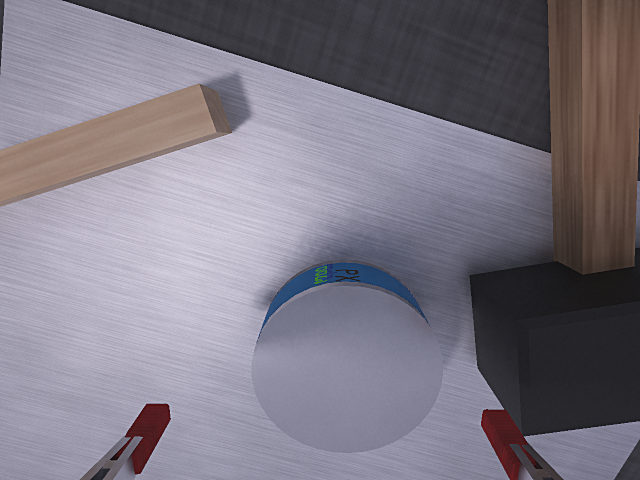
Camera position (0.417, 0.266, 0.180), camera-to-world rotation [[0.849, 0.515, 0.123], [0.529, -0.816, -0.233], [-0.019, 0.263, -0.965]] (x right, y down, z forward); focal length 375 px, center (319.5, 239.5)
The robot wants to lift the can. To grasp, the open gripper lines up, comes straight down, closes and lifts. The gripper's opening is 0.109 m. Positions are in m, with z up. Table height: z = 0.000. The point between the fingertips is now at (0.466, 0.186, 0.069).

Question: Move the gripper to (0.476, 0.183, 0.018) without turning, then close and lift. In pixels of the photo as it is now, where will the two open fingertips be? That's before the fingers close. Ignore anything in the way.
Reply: (227, 351) and (450, 355)

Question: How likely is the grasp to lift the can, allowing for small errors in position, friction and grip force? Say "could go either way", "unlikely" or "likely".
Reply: likely

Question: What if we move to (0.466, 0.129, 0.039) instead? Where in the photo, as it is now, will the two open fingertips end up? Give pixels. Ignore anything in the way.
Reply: (143, 452) and (377, 456)

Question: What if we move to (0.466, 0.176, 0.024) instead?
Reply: (199, 359) and (430, 363)
